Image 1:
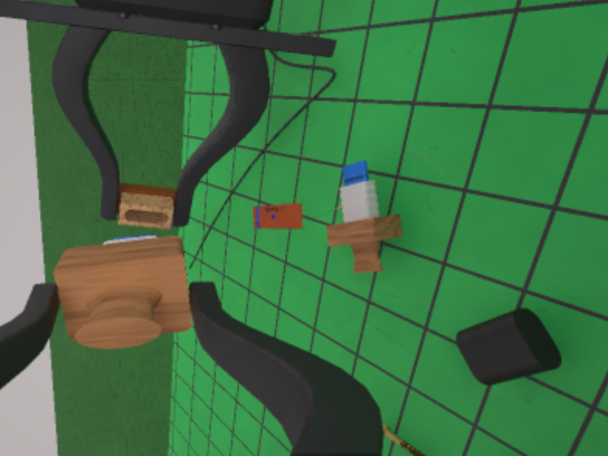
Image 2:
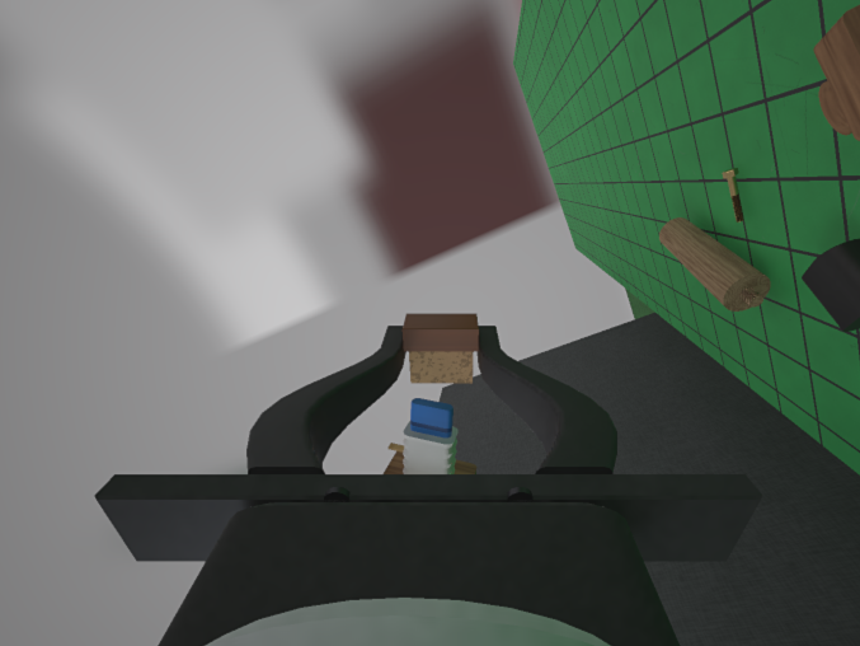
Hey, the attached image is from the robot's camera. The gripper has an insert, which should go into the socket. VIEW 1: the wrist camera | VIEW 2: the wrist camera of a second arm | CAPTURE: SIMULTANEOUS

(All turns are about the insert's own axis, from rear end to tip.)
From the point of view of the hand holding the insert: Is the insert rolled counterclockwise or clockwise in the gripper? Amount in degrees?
8 degrees counterclockwise

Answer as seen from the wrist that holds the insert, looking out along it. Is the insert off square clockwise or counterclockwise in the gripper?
counterclockwise

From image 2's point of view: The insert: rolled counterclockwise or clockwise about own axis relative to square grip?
clockwise
